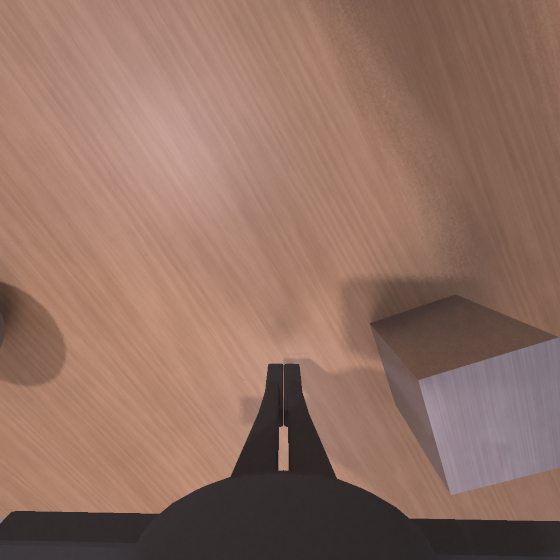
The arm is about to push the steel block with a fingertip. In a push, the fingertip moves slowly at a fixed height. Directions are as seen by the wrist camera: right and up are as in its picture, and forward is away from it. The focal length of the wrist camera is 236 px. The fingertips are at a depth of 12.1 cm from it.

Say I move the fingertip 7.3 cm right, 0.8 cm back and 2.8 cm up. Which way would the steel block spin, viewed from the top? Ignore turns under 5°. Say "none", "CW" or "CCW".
CW

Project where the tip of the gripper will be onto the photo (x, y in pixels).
(436, 317)
